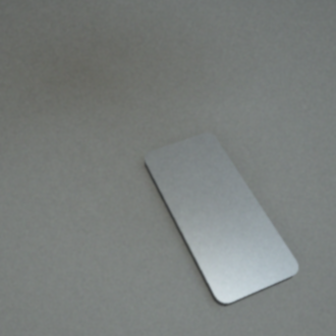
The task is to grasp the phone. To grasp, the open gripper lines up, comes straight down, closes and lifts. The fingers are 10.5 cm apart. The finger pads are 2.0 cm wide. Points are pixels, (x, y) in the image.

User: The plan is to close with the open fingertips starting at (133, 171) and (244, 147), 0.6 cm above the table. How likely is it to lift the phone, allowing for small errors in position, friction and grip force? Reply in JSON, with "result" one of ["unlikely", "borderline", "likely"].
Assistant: {"result": "likely"}
